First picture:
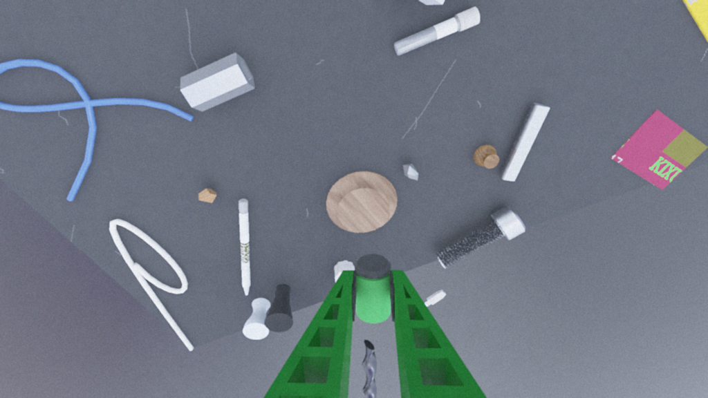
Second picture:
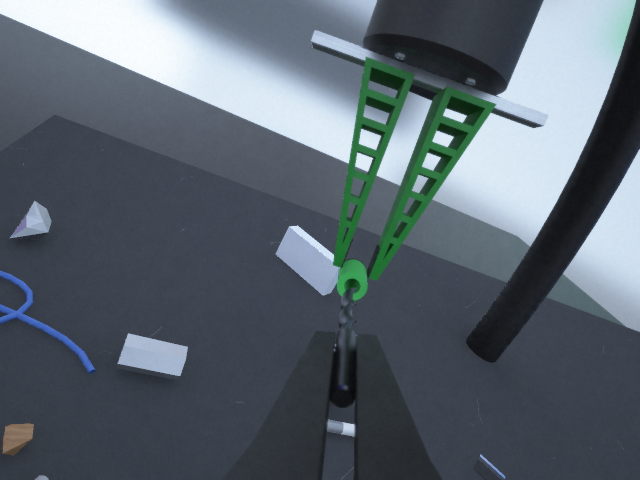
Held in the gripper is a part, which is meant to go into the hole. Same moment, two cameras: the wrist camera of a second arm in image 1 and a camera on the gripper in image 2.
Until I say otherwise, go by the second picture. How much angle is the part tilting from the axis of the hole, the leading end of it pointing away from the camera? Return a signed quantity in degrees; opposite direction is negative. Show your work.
If it were straight, the part would be seen about 21° from end-on
It's seen about 20° from end-on
Its tail end leans 21 - 20 = 1° toward the camera, so its leading end points away from the camera
So: 1
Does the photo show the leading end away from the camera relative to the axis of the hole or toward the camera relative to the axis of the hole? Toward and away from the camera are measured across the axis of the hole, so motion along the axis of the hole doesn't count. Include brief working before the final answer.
The second picture: leading end at x=349, y=292, hole at x=352, y=286
The first picture: leading end at x=369, y=344, hole at x=373, y=310
Let g be the gap along the axis, d the offset away from the second picture's camera, and s the offset to the right in the second picture
s ≈ -1.1 mm
In the second picture it looks 2.7 mm out along the axis: 0.34 g + 0.94 d + 0.01 s = 2.7
In the first picture it looks 14.8 mm out along the axis: 0.74 g - 0.64 d + 0.21 s = 14.8
Solving: g = 17.4 mm, d = -3.4 mm
So: Toward
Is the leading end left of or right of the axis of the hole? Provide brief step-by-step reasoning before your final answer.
Leading end at x=349, y=292, hole at x=352, y=286
Gap along the axis ≈ 17.3 mm
Pushed straight in, it lands at x=350, y=279
Its miss has a component of 2.2 px left
Scale that way ≈ 2.02 px/mm
Offset = 2.2 / 2.02 = 1.1 mm
So: Left
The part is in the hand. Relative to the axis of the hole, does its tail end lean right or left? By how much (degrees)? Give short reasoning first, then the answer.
Leading end at x=349, y=292
50 mm back along its center line: x=346, y=342
If it were straight, that would be at x=347, y=343
The difference has a component of 1.0 px left
At about 2.91 px/mm, that's 1.0 / 2.91 = 0.3 mm
Its tail end leans asin(0.3 / 50) = 0° that way
So: 0 degrees
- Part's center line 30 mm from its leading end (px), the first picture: x=369, y=390
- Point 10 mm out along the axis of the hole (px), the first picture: x=373, y=327
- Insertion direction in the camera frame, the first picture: [-0.03, -0.92, -0.39]
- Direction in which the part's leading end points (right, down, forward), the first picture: [-0.03, -0.92, -0.39]
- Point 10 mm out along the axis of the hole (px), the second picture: x=351, y=293
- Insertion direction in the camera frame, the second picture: [0.08, -0.24, 0.97]
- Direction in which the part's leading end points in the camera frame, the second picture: [0.09, -0.23, 0.97]
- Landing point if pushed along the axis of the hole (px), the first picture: x=368, y=315
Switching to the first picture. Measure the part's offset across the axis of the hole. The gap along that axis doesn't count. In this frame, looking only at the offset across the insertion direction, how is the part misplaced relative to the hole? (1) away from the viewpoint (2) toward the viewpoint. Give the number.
2
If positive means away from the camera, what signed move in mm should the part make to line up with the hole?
+2.9 mm
